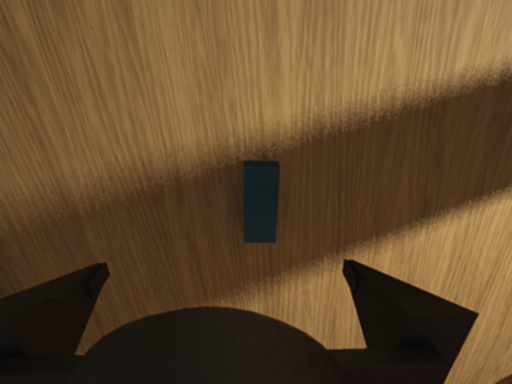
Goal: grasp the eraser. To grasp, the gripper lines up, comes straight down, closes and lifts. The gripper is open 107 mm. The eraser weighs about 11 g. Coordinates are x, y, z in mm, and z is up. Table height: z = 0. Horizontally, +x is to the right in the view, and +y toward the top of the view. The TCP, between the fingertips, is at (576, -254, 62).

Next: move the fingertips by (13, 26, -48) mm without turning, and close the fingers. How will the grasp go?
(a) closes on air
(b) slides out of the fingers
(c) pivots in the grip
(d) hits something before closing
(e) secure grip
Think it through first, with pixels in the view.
Open fingertips: (161, 176) and (344, 175)
Their height above the table: 14 mm
Way in: clear.
Between the pads: nothing. They close 2 mm short of it.
Answer: a
